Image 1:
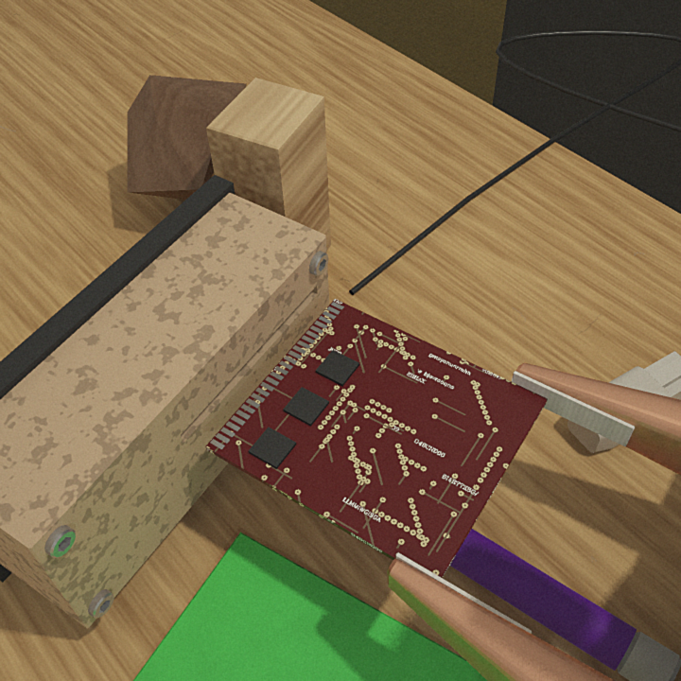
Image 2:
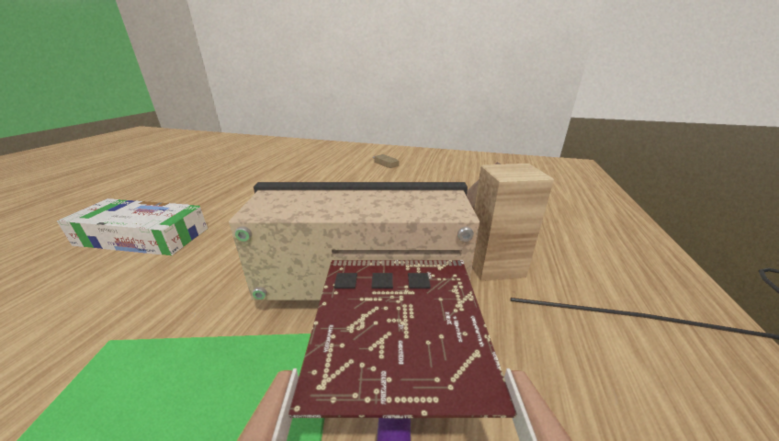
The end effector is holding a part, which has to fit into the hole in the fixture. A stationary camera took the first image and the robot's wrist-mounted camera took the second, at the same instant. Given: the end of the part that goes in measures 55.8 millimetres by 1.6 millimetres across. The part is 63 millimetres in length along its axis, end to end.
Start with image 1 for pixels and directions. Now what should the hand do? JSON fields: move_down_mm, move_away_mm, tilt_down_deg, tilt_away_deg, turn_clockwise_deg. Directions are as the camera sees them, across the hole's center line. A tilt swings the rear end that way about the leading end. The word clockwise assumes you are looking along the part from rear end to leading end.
{"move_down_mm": 0.2, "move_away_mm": 0.3, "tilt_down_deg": 0, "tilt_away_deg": 0, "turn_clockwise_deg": 0}
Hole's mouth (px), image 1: [254, 359]
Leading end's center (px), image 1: [274, 368]
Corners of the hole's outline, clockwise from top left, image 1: [316, 285], [317, 294], [183, 443], [180, 435]
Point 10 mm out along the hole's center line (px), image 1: [285, 375]
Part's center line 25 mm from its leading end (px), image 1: [356, 412]
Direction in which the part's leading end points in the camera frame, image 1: [-0.84, -0.41, 0.36]
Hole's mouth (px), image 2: [396, 253]
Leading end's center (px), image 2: [397, 261]
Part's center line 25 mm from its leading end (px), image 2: [398, 303]
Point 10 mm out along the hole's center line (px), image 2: [397, 267]
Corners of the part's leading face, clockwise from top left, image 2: [333, 259], [460, 259], [460, 262], [333, 262]
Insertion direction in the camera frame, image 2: [0.00, -0.49, 0.87]
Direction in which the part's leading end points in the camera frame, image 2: [0.00, -0.49, 0.87]
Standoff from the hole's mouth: 6.5 mm
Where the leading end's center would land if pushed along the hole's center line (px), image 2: [396, 252]
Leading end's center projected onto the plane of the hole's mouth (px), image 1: [254, 358]
